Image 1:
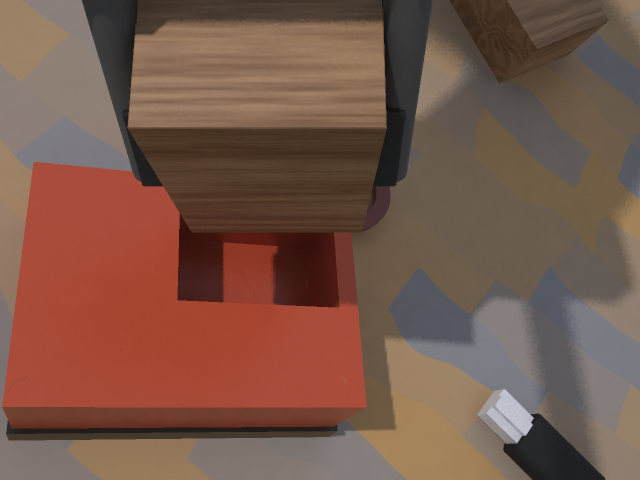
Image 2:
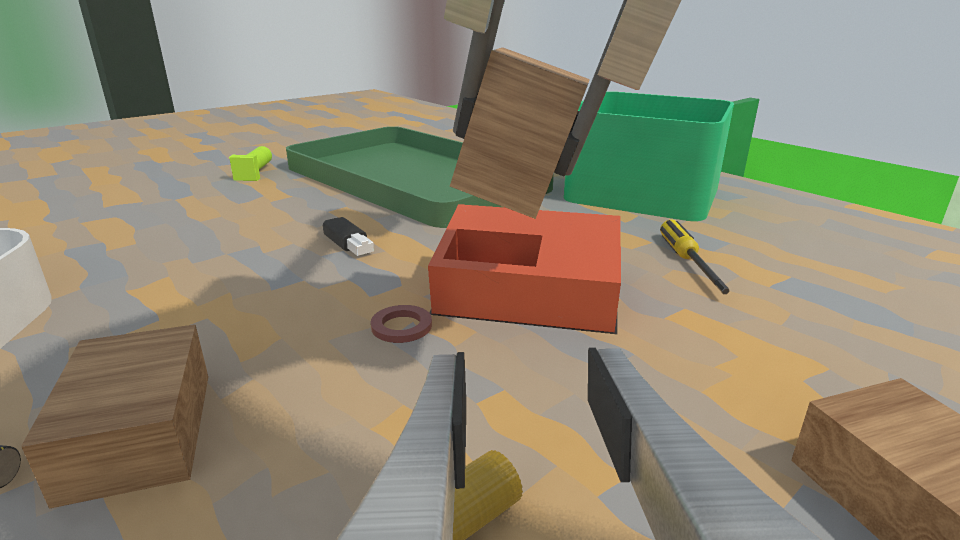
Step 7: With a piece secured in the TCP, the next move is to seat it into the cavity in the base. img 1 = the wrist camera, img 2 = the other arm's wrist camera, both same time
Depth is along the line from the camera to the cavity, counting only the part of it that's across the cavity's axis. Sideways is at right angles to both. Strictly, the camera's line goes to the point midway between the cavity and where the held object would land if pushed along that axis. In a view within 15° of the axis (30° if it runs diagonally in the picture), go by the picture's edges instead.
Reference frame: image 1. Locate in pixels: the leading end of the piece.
(277, 182)
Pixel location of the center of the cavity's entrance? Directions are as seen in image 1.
(259, 253)
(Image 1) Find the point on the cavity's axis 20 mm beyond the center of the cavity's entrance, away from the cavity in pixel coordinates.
(276, 224)
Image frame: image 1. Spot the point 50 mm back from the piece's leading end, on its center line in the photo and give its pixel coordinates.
(264, 91)
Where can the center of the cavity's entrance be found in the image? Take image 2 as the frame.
(494, 246)
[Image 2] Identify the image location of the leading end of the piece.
(497, 194)
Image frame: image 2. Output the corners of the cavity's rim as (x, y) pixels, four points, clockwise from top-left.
(456, 228), (542, 235), (536, 266), (442, 258)
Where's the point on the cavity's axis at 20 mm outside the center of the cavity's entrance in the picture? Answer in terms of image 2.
(493, 212)
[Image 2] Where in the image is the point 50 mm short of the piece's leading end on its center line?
(532, 94)
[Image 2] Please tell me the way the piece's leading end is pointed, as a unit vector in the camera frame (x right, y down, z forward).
[-0.30, 0.85, 0.44]
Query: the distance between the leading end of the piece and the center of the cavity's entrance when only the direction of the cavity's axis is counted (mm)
33.1 mm
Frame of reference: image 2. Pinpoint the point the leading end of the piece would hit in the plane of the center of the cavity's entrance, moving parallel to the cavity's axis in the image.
(497, 252)
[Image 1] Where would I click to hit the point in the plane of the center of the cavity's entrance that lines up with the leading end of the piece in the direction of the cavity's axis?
(250, 235)
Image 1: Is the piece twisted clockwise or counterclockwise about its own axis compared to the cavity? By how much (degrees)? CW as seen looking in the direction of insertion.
clockwise, 2°
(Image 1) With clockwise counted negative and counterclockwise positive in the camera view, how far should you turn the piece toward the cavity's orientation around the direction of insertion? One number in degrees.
+2°
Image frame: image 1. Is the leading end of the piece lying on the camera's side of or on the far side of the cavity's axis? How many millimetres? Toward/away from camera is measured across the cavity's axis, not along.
far side, 3.8 mm
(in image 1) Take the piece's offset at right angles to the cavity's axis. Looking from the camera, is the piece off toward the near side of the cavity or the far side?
Far side
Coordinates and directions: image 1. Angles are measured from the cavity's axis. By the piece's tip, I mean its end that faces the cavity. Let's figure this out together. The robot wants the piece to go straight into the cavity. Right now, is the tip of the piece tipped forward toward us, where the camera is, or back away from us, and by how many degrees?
Back away from us, 16 degrees.
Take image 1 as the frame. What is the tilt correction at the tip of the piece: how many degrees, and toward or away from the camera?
16° toward the camera
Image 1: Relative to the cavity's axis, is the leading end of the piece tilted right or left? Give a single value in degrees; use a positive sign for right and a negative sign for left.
11
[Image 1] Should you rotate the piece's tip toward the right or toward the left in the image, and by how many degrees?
Toward the left, 11°
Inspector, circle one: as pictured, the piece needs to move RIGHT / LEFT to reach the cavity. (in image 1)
Right
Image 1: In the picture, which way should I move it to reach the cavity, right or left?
right
